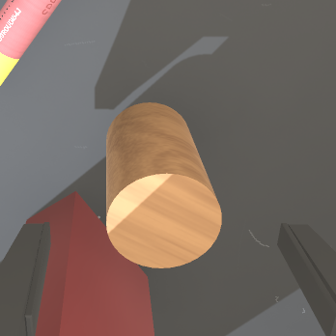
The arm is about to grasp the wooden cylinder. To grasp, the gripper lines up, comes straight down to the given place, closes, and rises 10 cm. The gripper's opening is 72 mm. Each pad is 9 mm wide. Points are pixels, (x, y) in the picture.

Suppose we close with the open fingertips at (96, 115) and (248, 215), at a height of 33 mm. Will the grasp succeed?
Yes.
